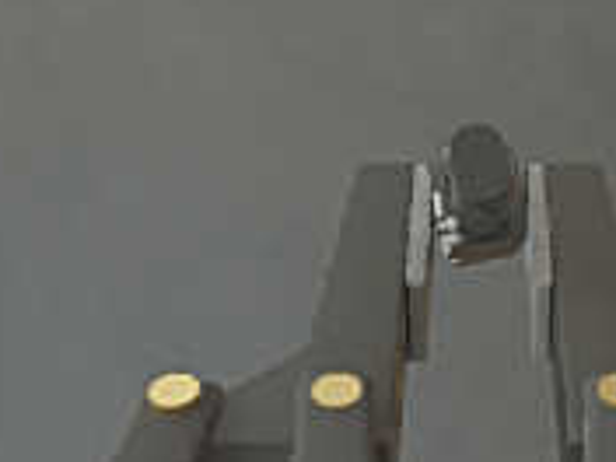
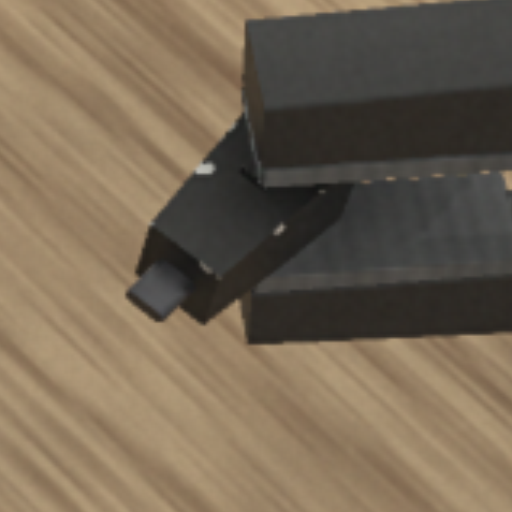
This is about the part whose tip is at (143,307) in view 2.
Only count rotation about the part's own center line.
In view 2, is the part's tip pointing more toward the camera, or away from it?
Toward
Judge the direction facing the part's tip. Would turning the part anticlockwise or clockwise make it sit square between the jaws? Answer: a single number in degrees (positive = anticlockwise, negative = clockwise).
+12
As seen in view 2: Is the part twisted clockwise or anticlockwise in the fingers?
Clockwise
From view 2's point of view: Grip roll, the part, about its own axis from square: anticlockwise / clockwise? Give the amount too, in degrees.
Clockwise, 12 degrees
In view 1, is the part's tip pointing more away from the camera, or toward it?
Away
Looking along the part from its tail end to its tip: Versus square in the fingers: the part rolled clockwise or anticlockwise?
Anticlockwise
